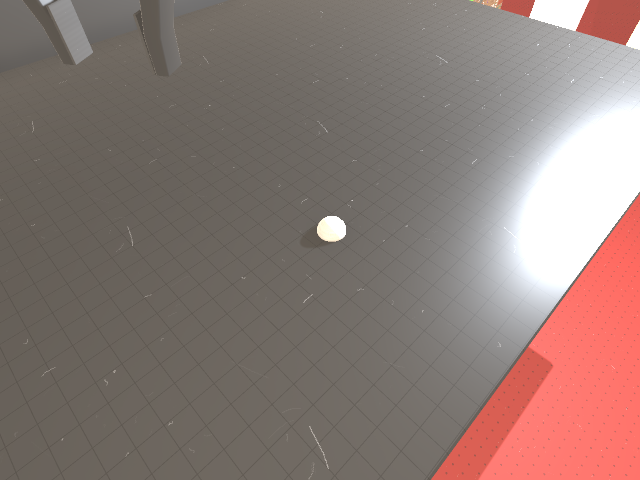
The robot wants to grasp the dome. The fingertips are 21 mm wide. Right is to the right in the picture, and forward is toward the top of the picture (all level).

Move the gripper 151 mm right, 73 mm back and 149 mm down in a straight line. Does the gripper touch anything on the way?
No.
